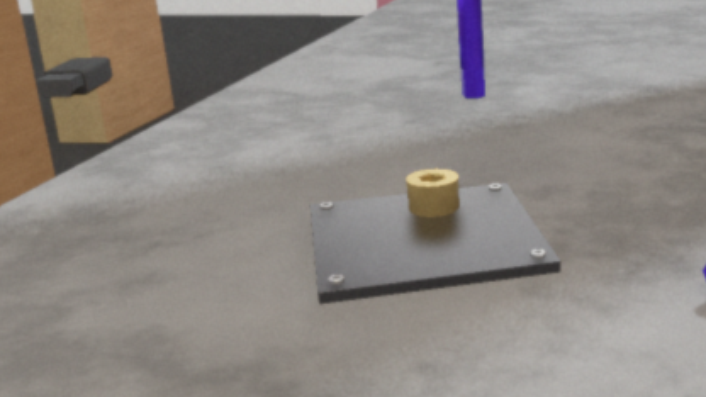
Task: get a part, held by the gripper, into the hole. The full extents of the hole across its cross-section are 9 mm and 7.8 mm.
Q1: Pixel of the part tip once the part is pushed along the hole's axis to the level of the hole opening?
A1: [477, 172]
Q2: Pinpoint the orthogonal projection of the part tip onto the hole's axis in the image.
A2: [427, 100]
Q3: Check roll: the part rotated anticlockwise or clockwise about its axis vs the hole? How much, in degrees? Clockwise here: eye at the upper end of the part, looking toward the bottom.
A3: Hard to tell from this view: probably between 8° clockwise and 24° anticlockwise. A closer look or another angle would help.
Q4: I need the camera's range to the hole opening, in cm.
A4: 31.9 cm
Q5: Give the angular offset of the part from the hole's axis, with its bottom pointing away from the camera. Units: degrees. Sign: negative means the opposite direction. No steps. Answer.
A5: 0
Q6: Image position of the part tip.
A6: [473, 96]
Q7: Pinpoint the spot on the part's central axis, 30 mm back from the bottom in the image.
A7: [469, 5]
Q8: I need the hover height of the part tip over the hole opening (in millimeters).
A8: 26.6 mm
